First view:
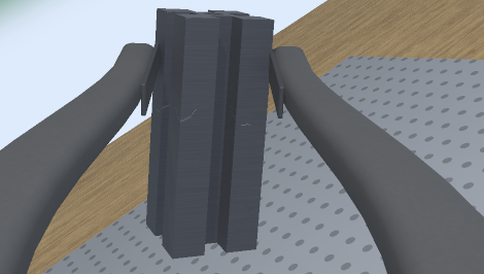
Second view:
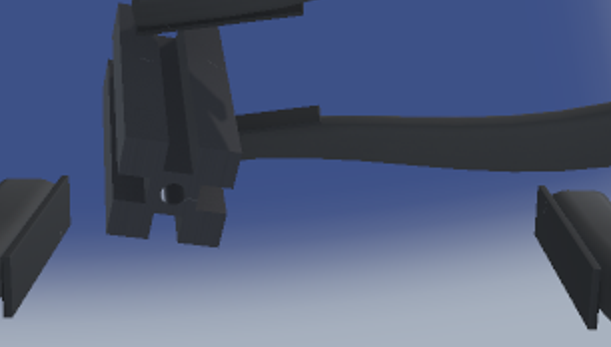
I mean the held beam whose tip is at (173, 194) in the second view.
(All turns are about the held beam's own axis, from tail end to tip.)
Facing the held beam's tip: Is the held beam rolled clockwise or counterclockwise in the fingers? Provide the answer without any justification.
clockwise
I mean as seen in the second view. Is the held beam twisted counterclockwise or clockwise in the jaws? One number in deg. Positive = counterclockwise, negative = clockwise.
-22
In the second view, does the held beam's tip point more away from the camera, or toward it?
toward
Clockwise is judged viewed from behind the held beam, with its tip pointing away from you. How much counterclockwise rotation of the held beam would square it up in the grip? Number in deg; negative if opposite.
-22
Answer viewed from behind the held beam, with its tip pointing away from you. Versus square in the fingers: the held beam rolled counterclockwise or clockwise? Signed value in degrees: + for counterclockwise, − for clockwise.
22
